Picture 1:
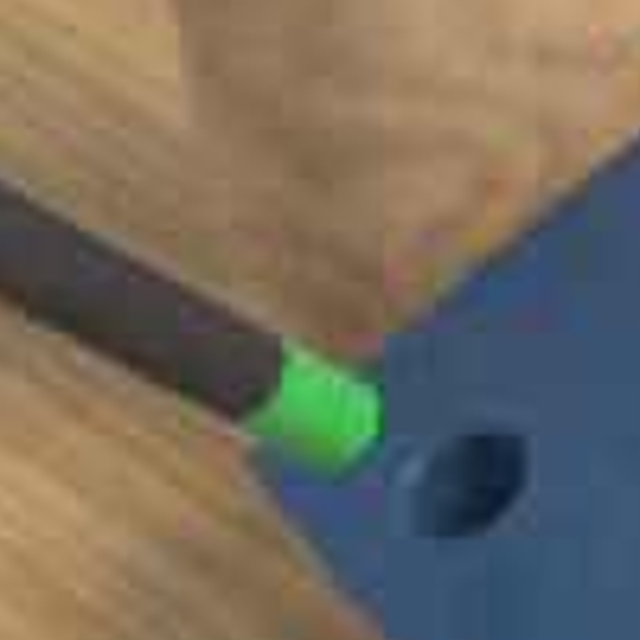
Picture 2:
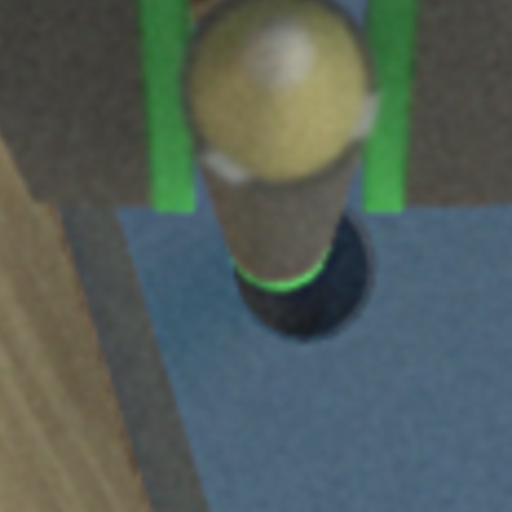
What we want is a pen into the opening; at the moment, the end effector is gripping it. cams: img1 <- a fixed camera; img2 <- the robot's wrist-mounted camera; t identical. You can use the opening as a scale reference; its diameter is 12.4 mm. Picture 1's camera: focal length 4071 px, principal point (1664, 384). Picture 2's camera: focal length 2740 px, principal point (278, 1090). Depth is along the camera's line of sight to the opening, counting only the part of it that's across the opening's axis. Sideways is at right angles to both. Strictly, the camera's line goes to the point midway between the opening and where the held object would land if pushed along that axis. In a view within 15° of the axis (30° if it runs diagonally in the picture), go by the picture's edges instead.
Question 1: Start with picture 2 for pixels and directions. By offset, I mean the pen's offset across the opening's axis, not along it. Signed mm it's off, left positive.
4.8 mm
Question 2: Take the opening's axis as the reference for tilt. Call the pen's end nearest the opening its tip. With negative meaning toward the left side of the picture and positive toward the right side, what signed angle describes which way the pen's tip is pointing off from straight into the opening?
+11°
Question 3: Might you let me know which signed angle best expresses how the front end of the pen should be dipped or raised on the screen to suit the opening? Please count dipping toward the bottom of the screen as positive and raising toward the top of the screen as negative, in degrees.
+7°
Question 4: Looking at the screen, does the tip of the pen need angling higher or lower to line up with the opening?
Lower
